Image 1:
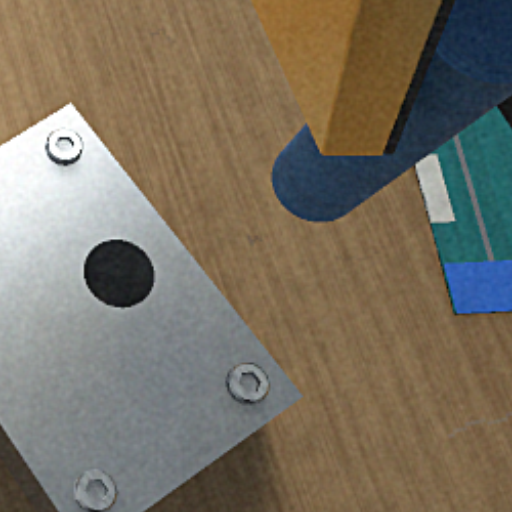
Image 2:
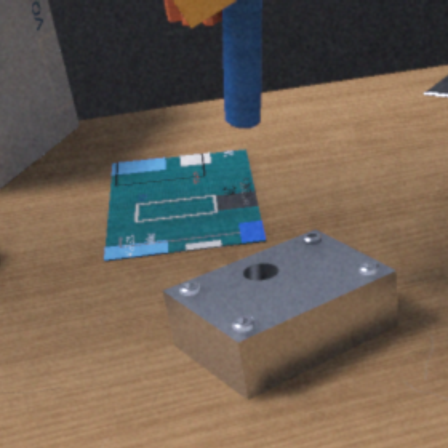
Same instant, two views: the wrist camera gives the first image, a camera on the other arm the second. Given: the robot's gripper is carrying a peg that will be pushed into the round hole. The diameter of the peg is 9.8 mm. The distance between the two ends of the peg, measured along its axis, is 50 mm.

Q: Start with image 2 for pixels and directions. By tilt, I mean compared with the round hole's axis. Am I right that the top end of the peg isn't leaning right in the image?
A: No

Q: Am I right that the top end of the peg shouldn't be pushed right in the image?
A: Yes

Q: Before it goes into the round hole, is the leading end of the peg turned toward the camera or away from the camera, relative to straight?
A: away

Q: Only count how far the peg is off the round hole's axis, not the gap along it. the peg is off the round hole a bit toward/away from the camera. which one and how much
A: away, 15.6 mm
